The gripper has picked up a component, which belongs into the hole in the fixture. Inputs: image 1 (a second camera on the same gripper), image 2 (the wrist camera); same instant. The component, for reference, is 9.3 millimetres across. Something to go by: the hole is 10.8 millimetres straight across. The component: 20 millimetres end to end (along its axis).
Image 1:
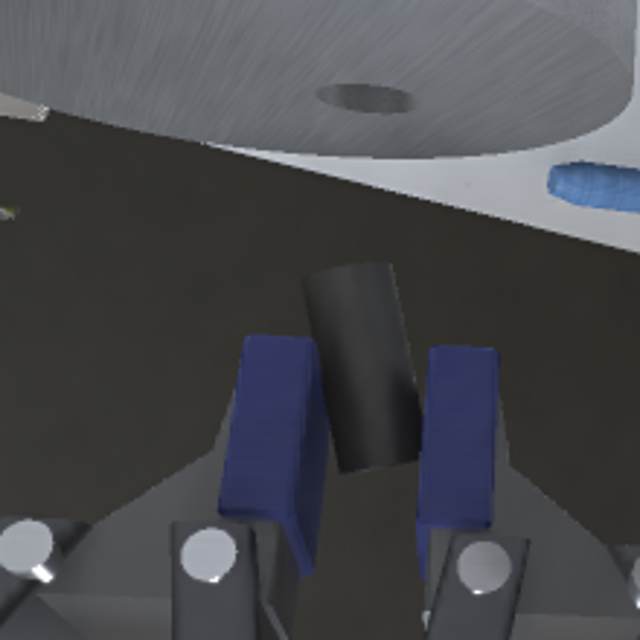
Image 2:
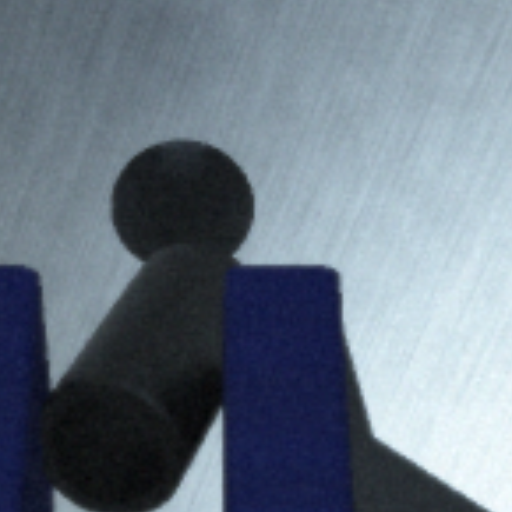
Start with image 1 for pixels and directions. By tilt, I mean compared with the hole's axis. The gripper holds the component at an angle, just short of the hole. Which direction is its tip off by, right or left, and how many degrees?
Left, 15 degrees
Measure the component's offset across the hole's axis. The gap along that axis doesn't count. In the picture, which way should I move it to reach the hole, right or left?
right
